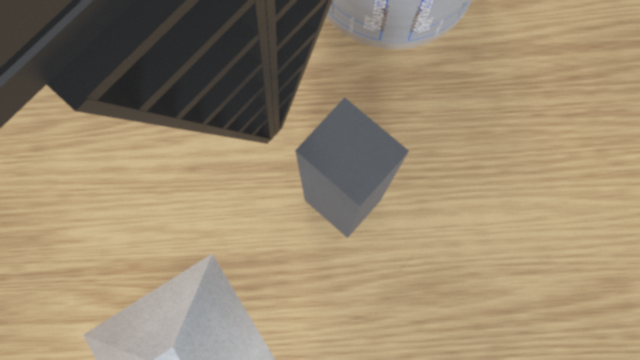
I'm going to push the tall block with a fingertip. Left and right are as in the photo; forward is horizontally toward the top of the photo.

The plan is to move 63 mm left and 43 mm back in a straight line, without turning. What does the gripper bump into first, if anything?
Nothing
